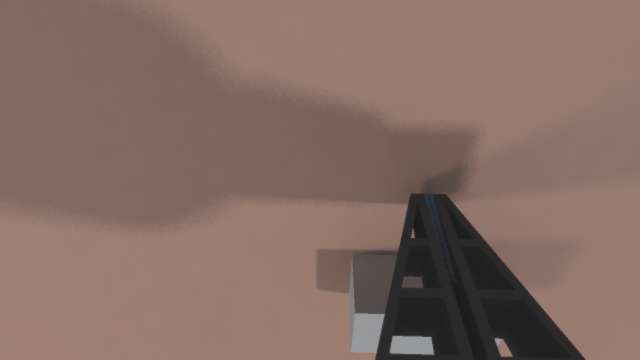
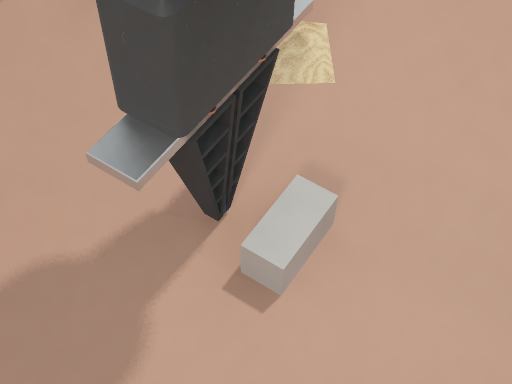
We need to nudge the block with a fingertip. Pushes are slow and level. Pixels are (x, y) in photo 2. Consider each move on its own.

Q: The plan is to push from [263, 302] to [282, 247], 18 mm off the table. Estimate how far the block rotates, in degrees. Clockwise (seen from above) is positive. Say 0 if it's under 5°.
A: 0

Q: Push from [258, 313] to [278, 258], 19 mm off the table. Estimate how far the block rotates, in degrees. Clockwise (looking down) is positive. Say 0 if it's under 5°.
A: 0

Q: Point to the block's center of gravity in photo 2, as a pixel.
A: [289, 234]
